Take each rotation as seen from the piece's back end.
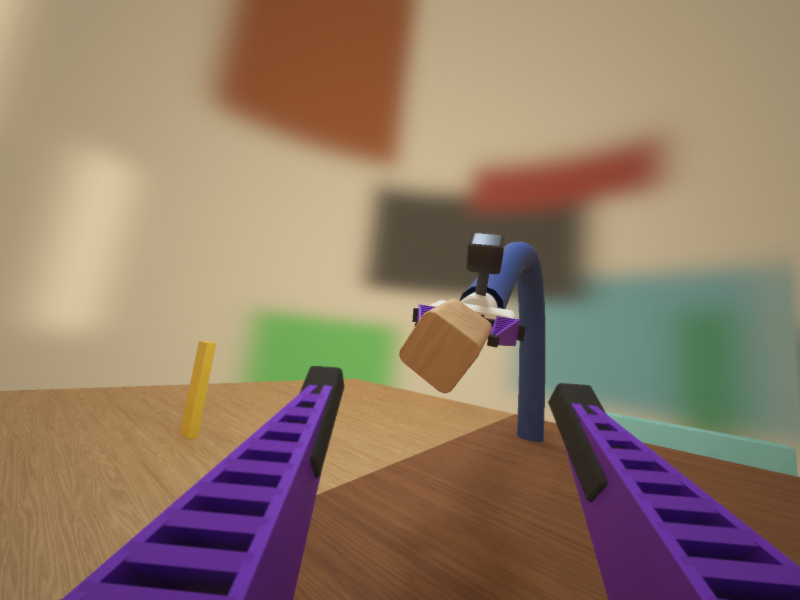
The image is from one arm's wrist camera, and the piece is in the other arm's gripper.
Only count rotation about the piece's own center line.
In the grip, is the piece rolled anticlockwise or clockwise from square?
anticlockwise

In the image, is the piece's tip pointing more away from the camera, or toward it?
toward

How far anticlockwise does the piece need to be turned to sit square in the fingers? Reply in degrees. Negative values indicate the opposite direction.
-28
